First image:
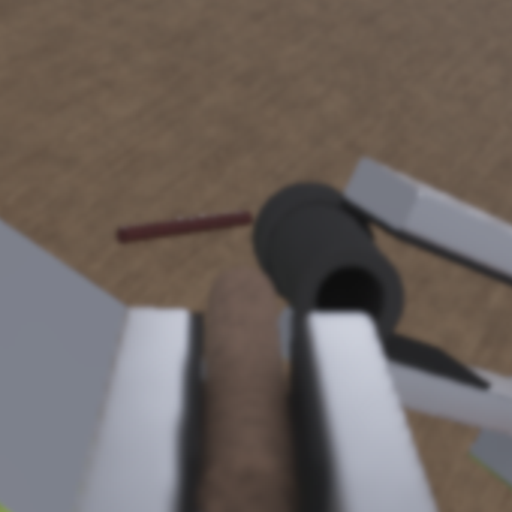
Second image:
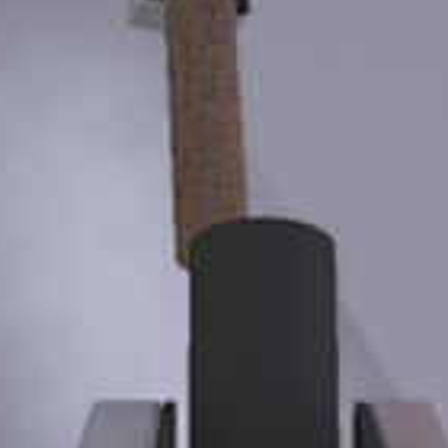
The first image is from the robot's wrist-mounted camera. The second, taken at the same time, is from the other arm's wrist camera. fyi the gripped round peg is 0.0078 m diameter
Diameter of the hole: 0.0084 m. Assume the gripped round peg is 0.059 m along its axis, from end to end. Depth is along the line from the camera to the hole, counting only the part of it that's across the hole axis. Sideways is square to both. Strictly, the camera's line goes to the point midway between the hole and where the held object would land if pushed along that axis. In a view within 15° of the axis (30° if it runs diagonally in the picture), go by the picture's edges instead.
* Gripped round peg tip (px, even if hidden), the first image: (242, 297)
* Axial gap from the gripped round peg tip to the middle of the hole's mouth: 3 mm

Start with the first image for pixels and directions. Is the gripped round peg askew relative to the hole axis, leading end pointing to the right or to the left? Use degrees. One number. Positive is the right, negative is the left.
5

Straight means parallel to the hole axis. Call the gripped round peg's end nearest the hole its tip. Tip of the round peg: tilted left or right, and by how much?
Right by 5°
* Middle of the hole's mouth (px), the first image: (350, 300)

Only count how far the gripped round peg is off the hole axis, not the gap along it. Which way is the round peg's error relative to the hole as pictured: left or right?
Left
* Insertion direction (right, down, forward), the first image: [-0.09, -0.33, 0.94]
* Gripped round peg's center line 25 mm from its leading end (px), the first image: (244, 364)
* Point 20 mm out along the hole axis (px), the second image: (261, 55)

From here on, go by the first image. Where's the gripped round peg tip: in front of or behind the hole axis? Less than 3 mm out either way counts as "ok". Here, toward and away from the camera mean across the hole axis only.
In front
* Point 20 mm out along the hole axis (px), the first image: (380, 347)
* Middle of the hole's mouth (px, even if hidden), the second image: (262, 243)
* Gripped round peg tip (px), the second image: (213, 265)
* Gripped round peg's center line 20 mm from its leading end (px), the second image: (204, 96)
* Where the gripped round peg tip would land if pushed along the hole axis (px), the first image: (240, 291)
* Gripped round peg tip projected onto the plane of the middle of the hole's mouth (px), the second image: (213, 290)

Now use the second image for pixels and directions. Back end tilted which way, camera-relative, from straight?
Away from the camera.
